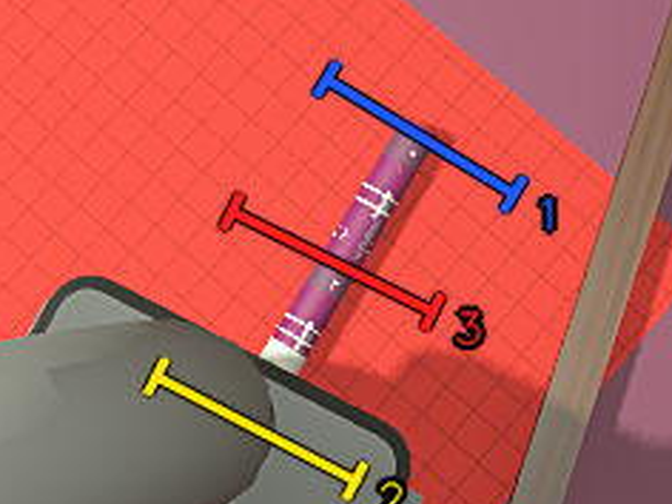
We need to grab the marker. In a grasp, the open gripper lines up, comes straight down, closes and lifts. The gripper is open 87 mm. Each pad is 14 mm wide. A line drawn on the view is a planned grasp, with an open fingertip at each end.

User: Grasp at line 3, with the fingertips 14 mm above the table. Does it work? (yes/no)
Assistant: no
